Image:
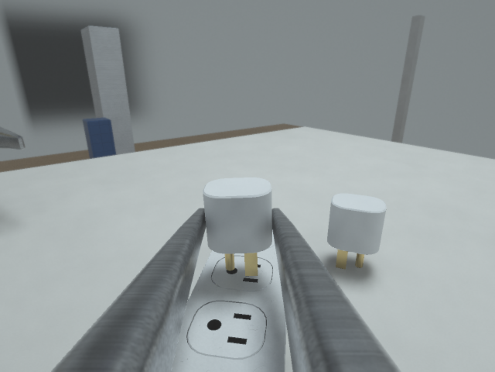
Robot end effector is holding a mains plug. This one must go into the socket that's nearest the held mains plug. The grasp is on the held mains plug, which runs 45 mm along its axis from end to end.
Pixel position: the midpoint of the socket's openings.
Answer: (242, 271)
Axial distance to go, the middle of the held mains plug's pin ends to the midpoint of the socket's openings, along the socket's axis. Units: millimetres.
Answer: 4.7 mm
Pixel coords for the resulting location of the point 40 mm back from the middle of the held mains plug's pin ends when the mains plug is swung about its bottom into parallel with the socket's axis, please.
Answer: (240, 196)
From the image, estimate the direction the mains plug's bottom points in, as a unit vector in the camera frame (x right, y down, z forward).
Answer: [0.04, 0.94, 0.35]
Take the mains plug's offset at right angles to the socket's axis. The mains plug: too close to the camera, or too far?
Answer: Too close
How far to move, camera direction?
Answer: 3.4 mm away from the camera.
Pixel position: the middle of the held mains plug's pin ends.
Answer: (241, 268)
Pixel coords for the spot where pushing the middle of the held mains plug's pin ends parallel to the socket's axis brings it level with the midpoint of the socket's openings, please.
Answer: (241, 275)
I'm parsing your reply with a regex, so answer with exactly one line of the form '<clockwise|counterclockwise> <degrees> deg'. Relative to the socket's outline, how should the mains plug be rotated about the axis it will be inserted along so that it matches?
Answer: clockwise 9 deg
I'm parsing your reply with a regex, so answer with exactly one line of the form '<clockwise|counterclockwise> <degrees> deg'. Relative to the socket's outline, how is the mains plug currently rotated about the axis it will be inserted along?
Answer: counterclockwise 9 deg
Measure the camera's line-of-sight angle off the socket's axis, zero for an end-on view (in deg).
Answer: 54 degrees
